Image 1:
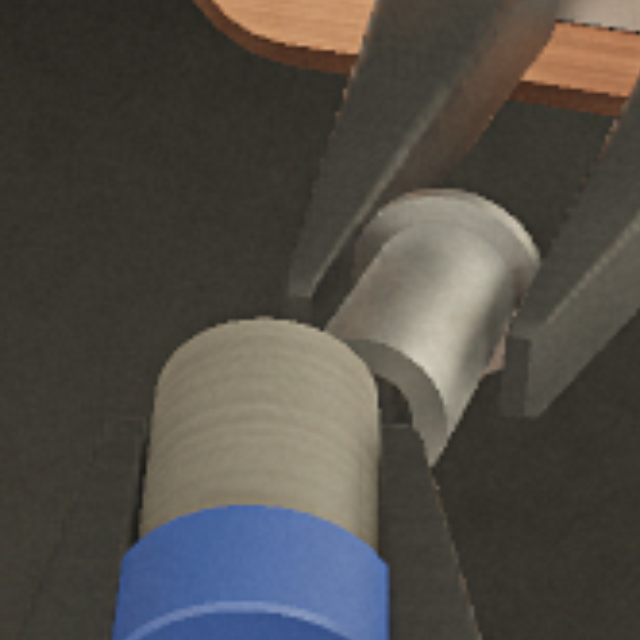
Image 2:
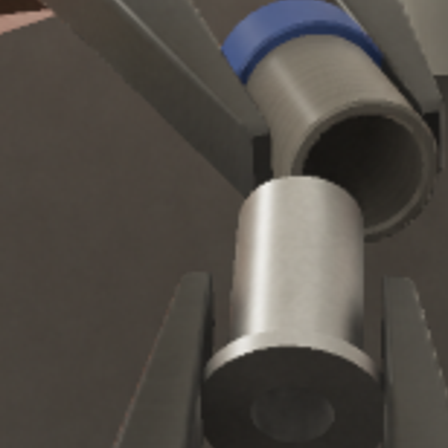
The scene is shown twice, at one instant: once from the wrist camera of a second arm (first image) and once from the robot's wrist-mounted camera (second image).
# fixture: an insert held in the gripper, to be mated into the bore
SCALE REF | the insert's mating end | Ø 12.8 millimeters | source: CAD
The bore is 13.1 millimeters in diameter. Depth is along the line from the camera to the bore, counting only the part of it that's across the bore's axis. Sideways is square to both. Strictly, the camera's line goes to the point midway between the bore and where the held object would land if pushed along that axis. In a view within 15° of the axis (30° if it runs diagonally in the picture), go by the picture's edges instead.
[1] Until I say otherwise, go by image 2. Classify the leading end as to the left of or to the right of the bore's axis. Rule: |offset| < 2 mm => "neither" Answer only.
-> left
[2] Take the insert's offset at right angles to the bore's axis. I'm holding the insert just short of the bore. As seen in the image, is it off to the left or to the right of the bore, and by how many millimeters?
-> To the left, 8.3 mm
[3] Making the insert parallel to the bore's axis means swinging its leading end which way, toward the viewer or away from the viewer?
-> away
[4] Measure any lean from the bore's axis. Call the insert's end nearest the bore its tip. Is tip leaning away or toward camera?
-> toward
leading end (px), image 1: (366, 414)
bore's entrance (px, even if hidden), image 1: (267, 401)
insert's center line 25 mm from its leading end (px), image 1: (446, 284)
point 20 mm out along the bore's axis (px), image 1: (276, 238)
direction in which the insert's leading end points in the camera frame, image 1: [-0.32, 0.34, -0.88]
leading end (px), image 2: (301, 224)
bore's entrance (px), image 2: (364, 175)
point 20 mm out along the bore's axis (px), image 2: (426, 263)
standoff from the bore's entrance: 2.5 mm
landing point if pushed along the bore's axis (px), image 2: (294, 213)
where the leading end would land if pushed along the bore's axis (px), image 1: (366, 436)
